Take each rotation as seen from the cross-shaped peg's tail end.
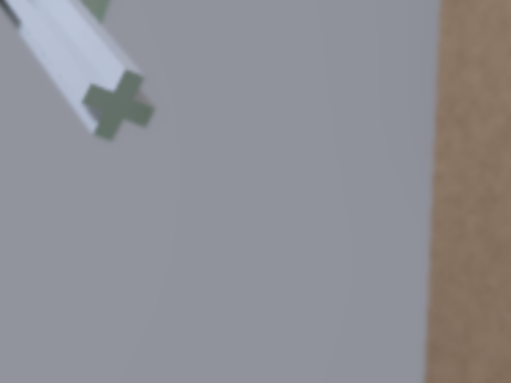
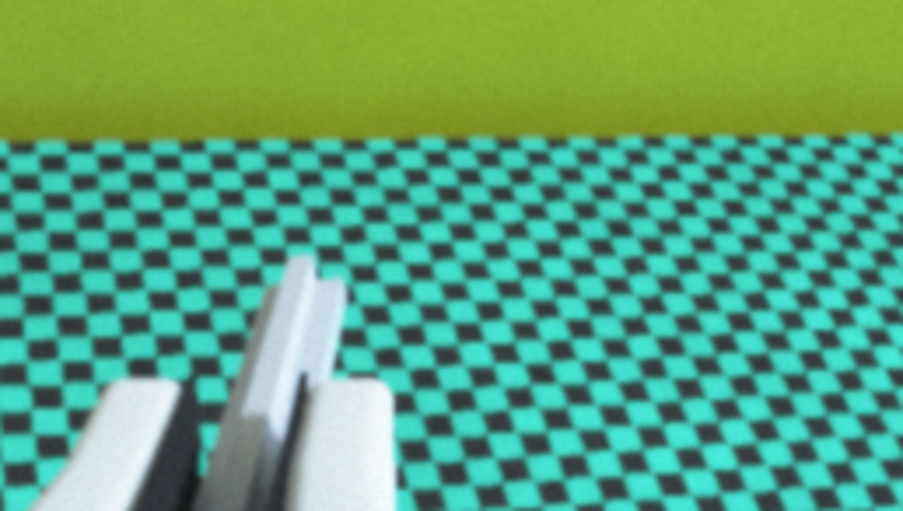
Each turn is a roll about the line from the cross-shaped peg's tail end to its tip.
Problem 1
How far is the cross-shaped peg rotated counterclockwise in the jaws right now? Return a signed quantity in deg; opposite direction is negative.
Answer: 6
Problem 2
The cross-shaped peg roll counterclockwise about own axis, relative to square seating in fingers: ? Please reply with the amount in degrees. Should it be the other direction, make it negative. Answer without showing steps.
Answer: 6
